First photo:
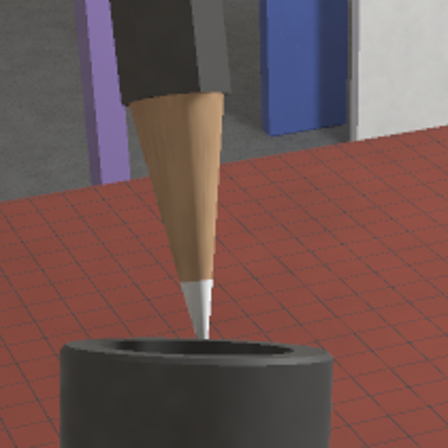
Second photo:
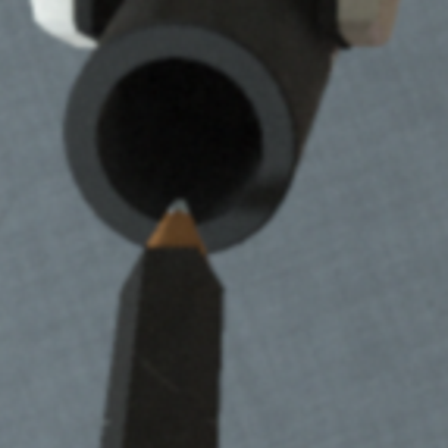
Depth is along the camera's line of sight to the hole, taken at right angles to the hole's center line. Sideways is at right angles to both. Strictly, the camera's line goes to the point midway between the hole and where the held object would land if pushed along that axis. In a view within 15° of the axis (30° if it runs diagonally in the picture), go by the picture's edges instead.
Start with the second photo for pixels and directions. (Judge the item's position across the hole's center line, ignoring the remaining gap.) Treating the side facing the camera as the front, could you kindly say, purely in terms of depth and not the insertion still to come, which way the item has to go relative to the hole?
Toward the front

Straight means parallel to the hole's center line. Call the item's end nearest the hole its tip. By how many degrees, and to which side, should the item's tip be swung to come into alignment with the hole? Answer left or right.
7 degrees, right

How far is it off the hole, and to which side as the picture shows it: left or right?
2.2 mm to the right

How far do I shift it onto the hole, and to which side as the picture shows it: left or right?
2.2 mm to the left
